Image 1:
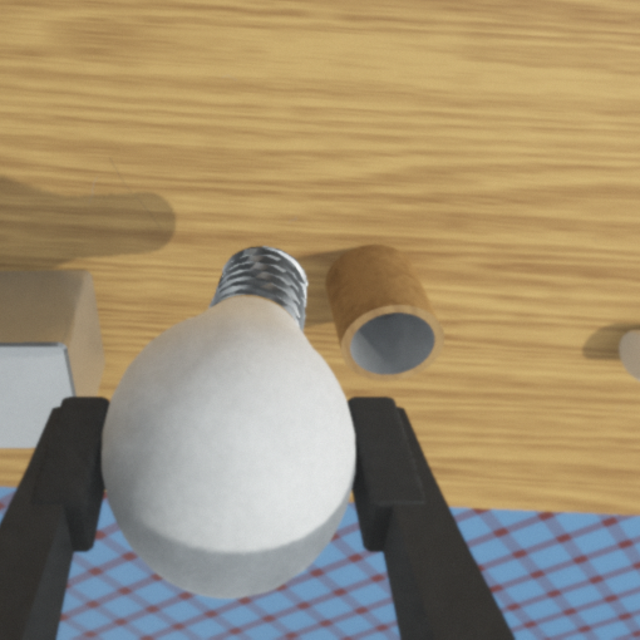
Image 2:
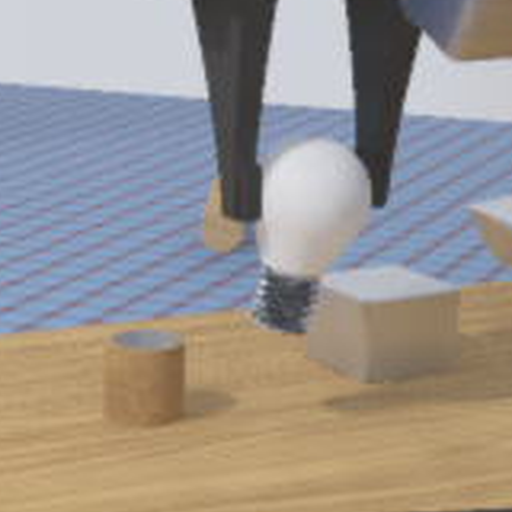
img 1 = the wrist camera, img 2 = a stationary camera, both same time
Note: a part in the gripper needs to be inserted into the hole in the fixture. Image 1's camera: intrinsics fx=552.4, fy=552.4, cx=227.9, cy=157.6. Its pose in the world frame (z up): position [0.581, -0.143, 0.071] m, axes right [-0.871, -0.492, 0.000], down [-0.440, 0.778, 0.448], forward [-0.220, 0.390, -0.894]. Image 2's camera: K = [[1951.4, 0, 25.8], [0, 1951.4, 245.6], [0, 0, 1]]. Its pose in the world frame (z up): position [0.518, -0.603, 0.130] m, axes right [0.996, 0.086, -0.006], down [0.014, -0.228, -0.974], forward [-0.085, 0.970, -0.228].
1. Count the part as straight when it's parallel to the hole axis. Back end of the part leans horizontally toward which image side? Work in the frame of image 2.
Right

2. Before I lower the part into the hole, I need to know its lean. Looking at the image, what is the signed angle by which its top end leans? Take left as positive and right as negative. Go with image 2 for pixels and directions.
-12°

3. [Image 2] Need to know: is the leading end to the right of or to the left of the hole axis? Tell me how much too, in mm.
Right, 36.4 mm

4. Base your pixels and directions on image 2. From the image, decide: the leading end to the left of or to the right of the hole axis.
Right

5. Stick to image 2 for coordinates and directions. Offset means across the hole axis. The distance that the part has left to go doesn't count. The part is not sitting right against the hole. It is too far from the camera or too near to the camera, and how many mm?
Too near to the camera, by 4.6 mm.

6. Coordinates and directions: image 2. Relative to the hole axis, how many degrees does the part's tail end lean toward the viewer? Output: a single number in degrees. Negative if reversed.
-2
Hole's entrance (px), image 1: (392,344)
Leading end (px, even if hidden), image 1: (264,280)
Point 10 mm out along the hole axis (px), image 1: (405,381)
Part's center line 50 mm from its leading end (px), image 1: (206,537)
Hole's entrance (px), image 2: (144,339)
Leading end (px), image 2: (277,327)
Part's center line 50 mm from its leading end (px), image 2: (320,149)
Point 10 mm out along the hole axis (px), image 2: (144,304)
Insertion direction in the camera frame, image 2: [0.01, 0.97, 0.23]
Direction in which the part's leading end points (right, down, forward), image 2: [-0.20, 0.96, 0.22]
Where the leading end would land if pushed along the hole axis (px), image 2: (277,346)
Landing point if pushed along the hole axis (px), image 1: (262,263)

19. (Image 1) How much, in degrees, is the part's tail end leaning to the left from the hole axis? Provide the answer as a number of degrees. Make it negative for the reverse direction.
+9
